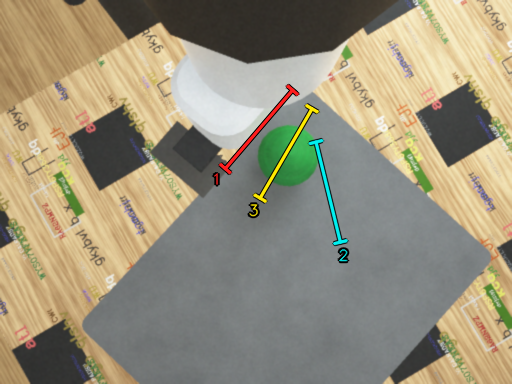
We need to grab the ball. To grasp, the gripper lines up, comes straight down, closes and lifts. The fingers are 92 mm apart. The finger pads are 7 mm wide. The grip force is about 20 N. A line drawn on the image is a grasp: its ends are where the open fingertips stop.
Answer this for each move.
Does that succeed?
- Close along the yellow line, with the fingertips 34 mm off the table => Yes
